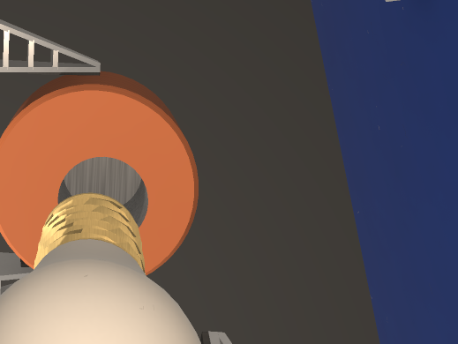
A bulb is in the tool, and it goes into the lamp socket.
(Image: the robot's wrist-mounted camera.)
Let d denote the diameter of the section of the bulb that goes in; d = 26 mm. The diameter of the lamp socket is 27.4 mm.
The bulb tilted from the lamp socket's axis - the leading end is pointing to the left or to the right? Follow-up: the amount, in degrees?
0.0°
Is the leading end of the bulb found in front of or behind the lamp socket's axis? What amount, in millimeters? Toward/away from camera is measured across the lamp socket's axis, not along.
in front, 0.1 mm
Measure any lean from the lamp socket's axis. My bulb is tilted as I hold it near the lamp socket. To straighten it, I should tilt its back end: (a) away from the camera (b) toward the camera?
b
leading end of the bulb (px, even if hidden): (90, 237)
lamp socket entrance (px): (102, 200)
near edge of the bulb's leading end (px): (90, 194)
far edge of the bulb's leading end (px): (90, 280)
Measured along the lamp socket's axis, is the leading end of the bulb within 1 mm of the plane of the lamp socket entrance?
no
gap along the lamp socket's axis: 25.2 mm
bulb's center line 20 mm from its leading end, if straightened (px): (89, 277)
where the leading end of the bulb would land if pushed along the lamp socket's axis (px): (91, 200)
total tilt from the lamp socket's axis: 2.1°
